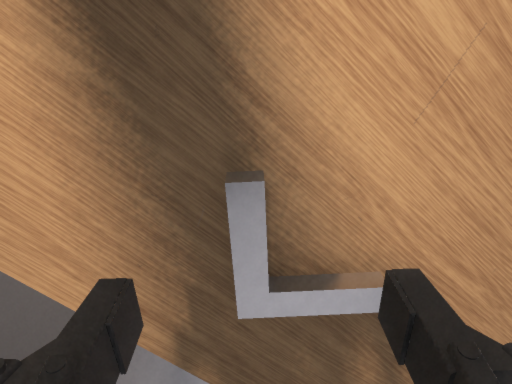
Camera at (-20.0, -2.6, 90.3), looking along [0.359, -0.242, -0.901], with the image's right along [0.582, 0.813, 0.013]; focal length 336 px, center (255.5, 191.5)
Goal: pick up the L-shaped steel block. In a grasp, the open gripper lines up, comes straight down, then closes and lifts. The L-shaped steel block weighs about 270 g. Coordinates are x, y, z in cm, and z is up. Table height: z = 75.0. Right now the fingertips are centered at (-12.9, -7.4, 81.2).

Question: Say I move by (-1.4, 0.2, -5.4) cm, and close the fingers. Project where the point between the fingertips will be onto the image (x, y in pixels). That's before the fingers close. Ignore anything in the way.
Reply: (243, 198)

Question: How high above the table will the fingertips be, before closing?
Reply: 0.8 cm

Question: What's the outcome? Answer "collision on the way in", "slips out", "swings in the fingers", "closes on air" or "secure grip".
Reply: secure grip

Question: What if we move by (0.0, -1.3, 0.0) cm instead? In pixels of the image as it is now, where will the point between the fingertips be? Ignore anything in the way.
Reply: (231, 314)

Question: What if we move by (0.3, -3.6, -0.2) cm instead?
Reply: (188, 340)
